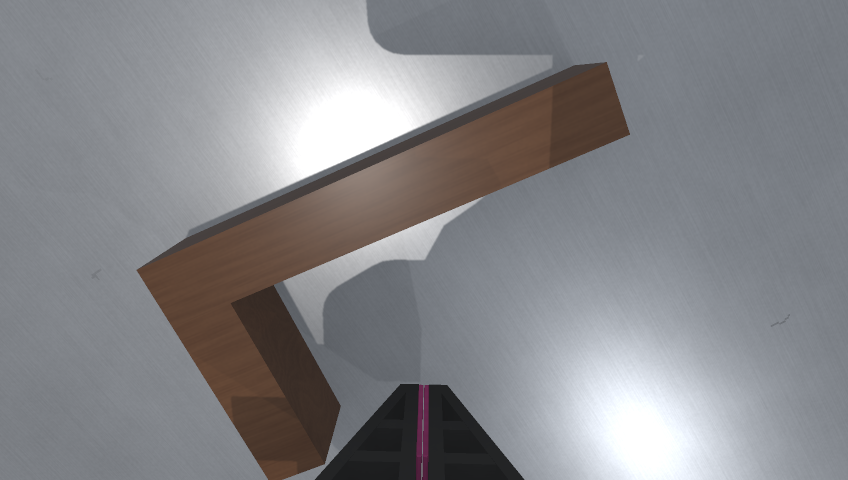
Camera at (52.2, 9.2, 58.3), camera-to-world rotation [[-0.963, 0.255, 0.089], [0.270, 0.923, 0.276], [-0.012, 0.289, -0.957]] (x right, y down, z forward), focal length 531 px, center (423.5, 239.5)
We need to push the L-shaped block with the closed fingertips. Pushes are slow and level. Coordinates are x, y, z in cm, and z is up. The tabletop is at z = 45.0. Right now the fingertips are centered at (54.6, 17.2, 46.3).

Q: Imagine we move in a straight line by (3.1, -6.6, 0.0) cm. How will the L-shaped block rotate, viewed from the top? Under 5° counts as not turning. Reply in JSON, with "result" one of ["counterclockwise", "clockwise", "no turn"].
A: {"result": "clockwise"}

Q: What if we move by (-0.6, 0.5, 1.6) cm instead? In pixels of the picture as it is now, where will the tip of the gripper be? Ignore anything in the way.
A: (452, 465)
